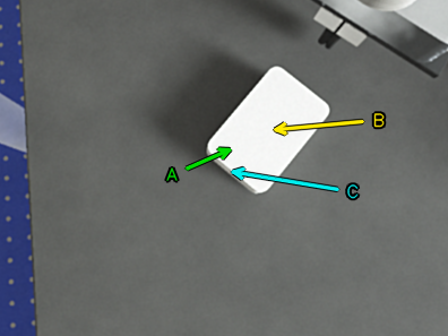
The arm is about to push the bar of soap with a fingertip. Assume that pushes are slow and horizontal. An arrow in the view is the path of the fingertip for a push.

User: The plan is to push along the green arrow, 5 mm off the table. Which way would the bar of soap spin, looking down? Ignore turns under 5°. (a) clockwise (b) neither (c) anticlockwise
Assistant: b
